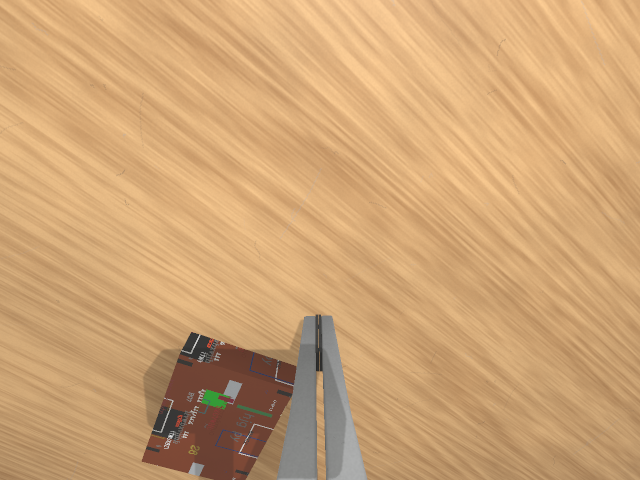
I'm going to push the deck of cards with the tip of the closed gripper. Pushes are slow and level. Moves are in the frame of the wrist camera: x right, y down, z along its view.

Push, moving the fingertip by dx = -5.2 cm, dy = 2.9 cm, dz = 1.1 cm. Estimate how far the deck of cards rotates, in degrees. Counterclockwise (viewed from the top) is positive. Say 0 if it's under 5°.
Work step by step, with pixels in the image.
The push goes from (318, 323) to (219, 372).
In the image, it goes mostly left.
The center of mass is at (218, 414).
The push's line passes above the center of mass.
Pushing left, above the center of mass, turns it counterclockwise.
Answer: 15

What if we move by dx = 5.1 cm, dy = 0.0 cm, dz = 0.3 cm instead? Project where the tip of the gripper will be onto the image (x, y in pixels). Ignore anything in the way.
(419, 321)

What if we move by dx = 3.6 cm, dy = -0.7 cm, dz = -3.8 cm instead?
(412, 329)
